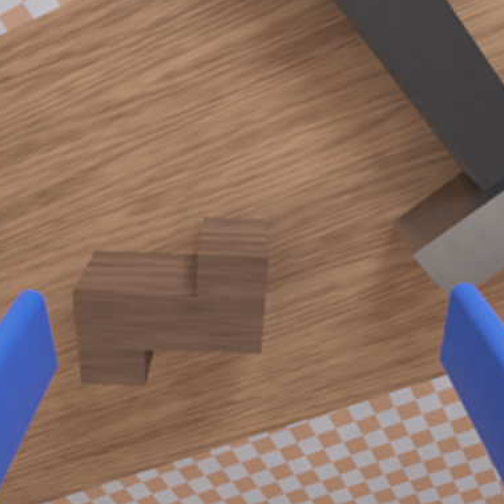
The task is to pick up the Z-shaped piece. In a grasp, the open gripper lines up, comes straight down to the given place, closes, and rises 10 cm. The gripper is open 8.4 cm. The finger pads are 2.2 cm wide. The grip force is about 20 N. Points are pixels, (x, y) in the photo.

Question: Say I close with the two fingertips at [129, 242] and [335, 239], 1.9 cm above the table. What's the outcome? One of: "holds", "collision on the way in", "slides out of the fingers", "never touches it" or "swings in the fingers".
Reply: holds
